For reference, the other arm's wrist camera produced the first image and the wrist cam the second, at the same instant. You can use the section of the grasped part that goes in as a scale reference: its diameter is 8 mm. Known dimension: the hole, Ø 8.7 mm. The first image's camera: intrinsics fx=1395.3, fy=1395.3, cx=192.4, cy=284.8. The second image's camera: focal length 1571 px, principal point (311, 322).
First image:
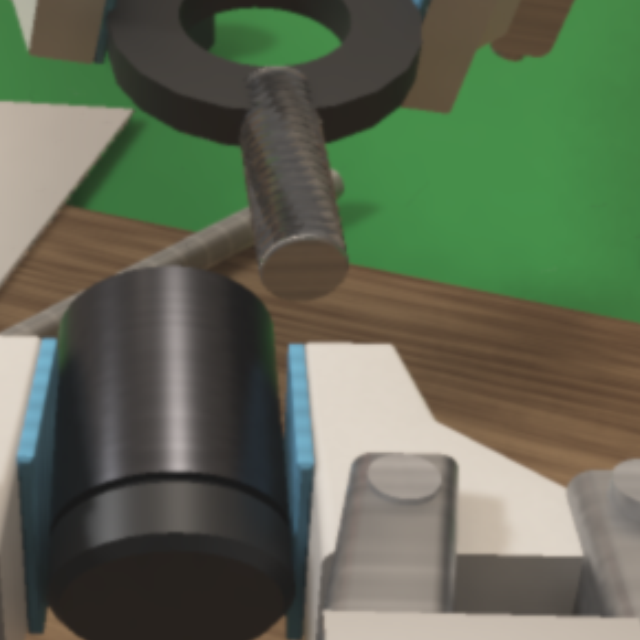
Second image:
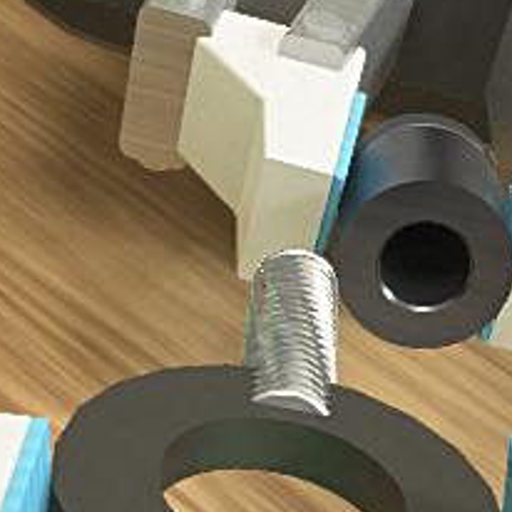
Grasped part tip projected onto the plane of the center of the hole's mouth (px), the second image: (299, 253)
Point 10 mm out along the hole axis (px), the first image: (164, 245)
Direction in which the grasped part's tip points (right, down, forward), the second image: [0.03, -0.48, 0.88]
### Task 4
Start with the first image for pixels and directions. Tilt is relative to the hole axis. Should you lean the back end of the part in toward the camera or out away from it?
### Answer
toward
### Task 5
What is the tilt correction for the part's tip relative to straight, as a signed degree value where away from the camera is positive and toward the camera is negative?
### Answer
+5°
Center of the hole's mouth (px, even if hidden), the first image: (166, 337)
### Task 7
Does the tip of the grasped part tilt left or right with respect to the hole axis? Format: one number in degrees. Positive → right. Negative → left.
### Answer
+2
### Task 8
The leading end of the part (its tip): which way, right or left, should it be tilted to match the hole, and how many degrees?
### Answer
Left, 2°
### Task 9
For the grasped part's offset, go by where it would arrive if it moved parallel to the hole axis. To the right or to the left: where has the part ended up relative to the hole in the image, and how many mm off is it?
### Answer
To the right, 11.7 mm
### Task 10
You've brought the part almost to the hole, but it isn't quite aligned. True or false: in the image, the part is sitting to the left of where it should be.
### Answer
False
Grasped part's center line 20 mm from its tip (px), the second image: (286, 401)
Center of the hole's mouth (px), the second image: (424, 266)
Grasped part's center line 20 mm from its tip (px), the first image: (279, 127)
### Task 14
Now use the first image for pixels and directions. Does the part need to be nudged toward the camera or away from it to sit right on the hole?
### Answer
Toward it
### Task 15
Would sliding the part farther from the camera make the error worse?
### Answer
Yes
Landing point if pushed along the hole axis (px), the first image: (312, 348)
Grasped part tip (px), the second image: (295, 286)
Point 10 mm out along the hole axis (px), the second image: (428, 307)
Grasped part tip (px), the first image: (304, 271)
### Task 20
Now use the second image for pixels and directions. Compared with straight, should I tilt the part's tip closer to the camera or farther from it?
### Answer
Farther from the camera.
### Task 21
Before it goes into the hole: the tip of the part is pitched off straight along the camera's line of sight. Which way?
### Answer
Toward the lens
